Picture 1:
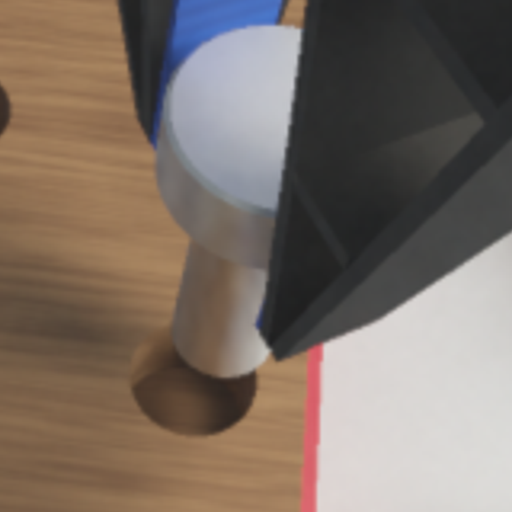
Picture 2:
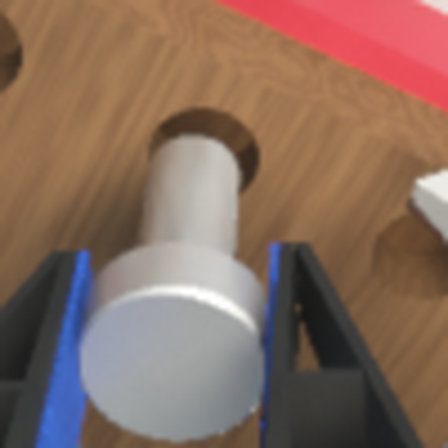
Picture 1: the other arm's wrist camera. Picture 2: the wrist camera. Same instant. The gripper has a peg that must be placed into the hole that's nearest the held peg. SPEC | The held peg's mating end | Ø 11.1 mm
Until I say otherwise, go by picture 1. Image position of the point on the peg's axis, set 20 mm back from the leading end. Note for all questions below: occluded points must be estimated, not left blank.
(250, 235)
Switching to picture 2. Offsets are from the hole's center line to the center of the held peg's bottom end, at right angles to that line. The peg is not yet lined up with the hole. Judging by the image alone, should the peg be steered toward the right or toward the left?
Toward the right
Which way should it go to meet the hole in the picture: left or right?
Right
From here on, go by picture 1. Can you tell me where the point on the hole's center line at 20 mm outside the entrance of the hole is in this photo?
(217, 288)
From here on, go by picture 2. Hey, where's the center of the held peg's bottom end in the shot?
(194, 172)
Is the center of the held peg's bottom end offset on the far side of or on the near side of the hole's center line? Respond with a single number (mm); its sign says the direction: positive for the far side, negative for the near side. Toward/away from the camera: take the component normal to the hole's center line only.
-2.4
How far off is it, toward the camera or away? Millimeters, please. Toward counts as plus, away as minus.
+2.4 mm
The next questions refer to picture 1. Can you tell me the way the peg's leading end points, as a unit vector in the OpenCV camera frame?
[-0.09, 0.55, 0.83]
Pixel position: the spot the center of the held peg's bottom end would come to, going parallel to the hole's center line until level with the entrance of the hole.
(212, 366)
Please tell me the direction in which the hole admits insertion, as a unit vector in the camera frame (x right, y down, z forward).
[-0.09, 0.55, 0.83]
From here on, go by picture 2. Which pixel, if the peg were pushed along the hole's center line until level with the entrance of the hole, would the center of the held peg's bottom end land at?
(198, 140)
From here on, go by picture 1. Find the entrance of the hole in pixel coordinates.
(193, 378)
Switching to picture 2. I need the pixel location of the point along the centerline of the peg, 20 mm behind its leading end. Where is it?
(184, 264)
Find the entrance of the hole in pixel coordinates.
(203, 157)
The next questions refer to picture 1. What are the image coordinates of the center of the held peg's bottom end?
(221, 333)
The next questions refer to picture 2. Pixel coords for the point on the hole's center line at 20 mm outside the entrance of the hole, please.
(193, 243)
